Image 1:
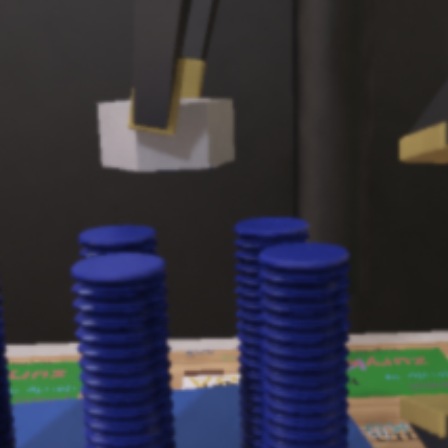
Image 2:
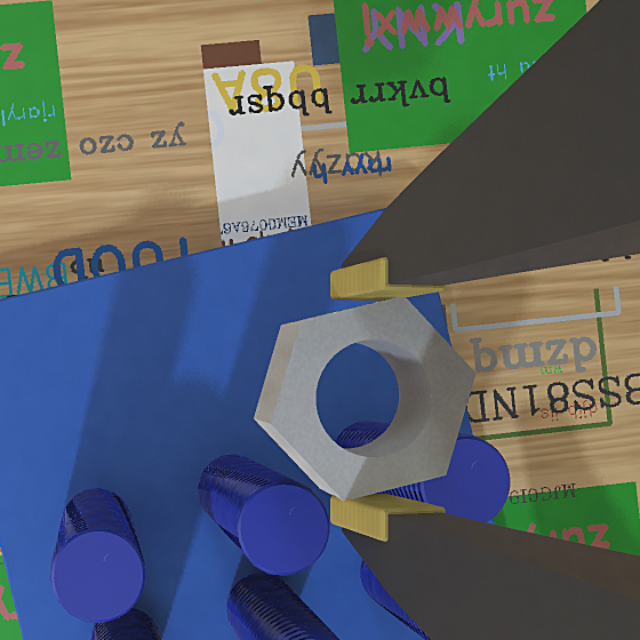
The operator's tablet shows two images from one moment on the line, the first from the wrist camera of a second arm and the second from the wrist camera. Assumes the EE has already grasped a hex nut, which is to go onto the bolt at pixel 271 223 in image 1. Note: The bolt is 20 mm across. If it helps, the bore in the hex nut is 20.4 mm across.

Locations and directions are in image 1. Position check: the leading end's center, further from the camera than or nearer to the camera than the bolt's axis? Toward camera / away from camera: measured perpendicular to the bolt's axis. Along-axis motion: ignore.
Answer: Further

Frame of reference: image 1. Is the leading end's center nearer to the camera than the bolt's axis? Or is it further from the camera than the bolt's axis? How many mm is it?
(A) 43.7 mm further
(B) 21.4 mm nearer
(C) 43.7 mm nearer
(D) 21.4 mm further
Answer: D

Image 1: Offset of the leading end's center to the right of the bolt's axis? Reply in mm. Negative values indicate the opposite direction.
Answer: -27.0

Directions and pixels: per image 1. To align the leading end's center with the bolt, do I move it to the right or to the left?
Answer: Right

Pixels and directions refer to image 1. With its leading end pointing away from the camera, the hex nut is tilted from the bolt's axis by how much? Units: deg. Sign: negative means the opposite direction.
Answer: 0.9
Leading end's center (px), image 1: (169, 163)
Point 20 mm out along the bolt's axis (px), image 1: (270, 145)
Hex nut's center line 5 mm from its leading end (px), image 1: (168, 145)
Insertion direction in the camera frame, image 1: [0.02, 0.97, 0.24]
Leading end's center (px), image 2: (346, 395)
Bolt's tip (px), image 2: (466, 482)
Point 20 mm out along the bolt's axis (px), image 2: (509, 494)
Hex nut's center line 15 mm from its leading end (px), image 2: (370, 398)
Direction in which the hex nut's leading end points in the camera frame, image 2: [-0.05, -0.02, 1.00]
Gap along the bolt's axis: 14.1 mm
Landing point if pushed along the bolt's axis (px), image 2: (327, 394)
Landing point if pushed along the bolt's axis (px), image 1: (171, 213)

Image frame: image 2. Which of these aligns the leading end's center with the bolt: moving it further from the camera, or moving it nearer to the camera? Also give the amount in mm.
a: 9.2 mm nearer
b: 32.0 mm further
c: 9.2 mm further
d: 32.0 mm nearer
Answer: b
